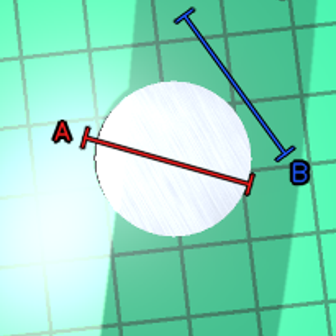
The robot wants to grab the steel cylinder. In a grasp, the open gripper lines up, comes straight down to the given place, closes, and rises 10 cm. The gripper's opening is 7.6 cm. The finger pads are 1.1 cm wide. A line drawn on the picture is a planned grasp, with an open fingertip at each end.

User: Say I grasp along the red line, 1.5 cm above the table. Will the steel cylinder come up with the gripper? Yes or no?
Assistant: Yes
